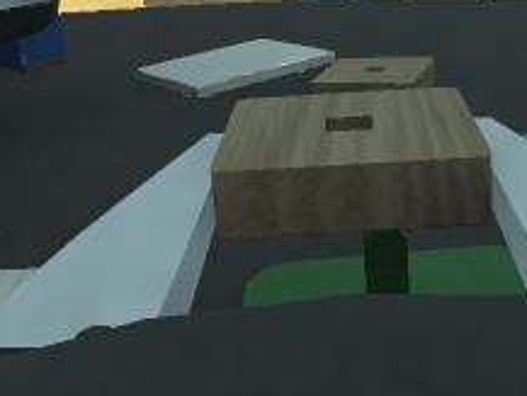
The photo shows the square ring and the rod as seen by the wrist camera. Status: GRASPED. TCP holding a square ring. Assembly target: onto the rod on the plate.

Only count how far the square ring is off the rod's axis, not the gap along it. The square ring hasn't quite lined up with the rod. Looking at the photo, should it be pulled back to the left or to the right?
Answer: It should be pulled back to the right.

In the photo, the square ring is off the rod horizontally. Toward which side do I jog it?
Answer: The right side

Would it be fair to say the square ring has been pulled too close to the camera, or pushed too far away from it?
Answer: pulled

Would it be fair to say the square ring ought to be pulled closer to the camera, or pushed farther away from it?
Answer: pushed

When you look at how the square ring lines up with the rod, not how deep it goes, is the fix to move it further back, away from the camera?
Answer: Yes
